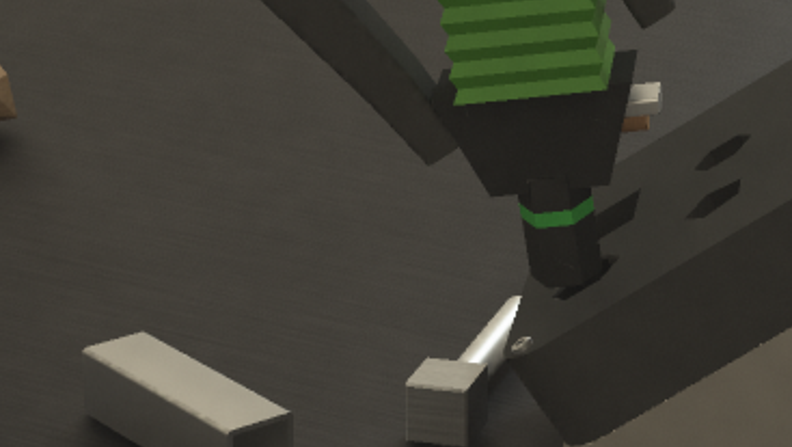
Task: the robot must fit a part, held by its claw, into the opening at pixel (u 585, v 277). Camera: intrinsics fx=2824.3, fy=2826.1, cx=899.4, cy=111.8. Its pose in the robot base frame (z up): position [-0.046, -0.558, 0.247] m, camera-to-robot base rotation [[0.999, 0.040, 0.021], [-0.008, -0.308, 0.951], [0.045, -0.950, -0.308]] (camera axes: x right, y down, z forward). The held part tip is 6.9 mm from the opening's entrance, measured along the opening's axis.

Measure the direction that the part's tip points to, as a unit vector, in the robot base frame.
[0.14, 0.07, -0.99]
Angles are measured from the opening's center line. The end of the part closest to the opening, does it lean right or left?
It leans left.
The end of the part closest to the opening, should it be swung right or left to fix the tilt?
It should be swung right.
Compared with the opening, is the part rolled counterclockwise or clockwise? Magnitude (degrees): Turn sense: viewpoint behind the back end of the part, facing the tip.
Clockwise, 0.2 deg
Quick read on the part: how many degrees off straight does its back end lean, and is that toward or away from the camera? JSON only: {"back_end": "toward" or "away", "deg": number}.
{"back_end": "toward", "deg": 12.1}
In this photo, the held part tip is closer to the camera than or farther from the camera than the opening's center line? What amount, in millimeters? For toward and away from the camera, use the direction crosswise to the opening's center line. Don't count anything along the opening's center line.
Closer, 16.3 mm
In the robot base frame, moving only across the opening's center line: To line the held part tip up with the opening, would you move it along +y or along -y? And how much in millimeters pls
+y, 16.3 mm
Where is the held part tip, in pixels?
(567,273)
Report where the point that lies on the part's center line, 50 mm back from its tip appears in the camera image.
(528,29)
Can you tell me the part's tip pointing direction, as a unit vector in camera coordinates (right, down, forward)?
[0.10, 0.92, 0.37]
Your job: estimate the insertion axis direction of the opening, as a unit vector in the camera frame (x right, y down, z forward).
[0.53, 0.81, 0.27]
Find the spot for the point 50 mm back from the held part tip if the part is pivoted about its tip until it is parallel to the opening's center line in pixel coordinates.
(417,61)
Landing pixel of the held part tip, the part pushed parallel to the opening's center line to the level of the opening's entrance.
(587,302)
